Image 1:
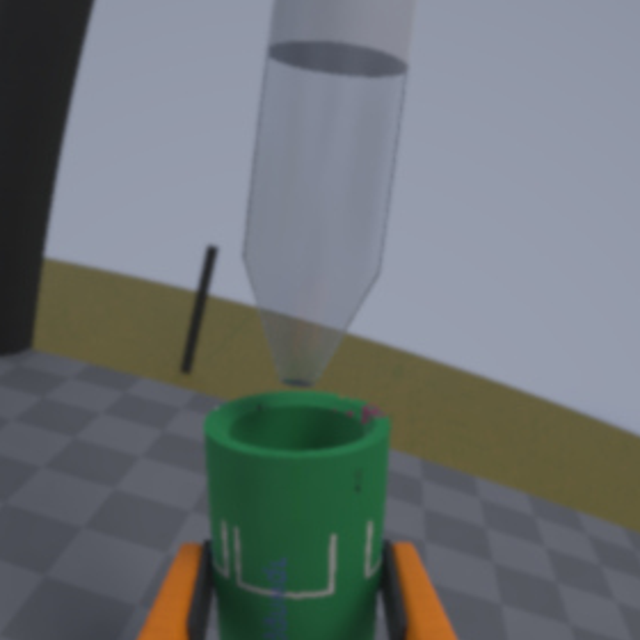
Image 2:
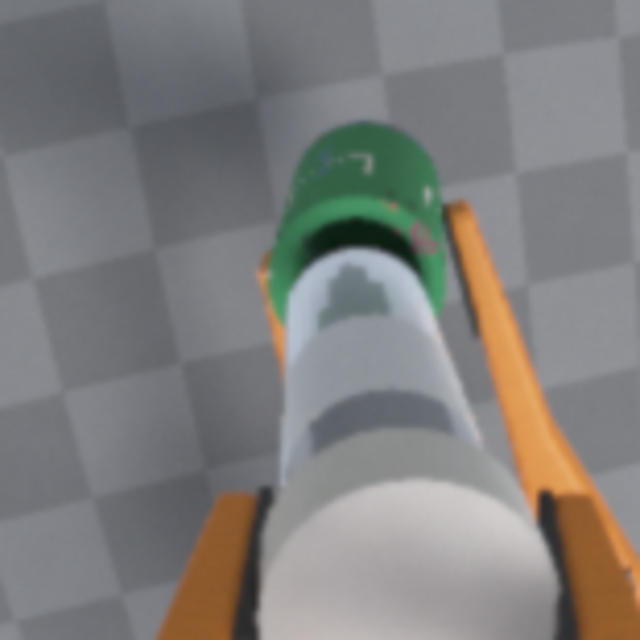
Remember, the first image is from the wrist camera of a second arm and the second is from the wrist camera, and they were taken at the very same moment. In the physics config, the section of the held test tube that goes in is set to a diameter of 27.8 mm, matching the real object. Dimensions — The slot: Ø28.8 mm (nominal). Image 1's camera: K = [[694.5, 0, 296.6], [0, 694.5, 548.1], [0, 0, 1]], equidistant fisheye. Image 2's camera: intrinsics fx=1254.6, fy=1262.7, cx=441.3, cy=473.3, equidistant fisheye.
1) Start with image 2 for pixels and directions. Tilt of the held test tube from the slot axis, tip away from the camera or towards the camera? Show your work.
If it were straight, the held test tube would be seen about 22° from end-on
It's seen about 16° from end-on
Its back end leans 22 - 16 = 6° towards the camera, so its tip points away from the camera
So: Away
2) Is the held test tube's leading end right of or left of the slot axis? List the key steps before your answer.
Tip at [352, 285], slot at [356, 283]
Gap along the axis ≈ 7.4 mm
Pushed straight in, it lands at [353, 272]
Its miss has a component of 4.2 px left
Scale that way ≈ 4.64 px/mm
Offset = 4.2 / 4.64 = 0.9 mm
So: Left
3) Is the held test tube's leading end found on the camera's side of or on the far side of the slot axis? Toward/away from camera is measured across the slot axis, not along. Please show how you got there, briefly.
Image 2: tip at [352, 285], slot at [356, 283]
Image 1: tip at [297, 382], slot at [297, 420]
Let g be the gap along the axis, d the offset away from image 2's camera, and s the offset to the right in image 2
s ≈ -0.9 mm
In image 2 it looks 0.7 mm out along the axis: 0.37 g + 0.93 d = 0.7
In image 1 it looks 7.8 mm out along the axis: 0.93 g - 0.33 d - 0.13 s = 7.8
Solving: g = 7.5 mm, d = -2.2 mm
So: Camera's side
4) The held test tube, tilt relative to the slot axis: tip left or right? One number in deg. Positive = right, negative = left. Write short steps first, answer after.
Tip at [352, 285]
50 mm back along its center line: [365, 362]
If it were straight, that would be at [340, 393]
The difference has a component of 21.6 px right
At about 5.78 px/mm, that's 21.6 / 5.78 = 3.7 mm
Its back end leans asin(3.7 / 50) = 4° that way, so its tip points left
So: -4
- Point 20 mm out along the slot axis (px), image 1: [297, 326]
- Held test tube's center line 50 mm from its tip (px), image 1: [326, 142]
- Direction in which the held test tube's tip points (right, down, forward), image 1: [-0.12, 0.89, 0.44]
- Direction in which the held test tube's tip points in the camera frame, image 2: [-0.11, -0.40, 0.91]
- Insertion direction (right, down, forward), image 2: [-0.02, -0.51, 0.86]
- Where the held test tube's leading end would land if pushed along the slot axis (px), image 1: [297, 415]
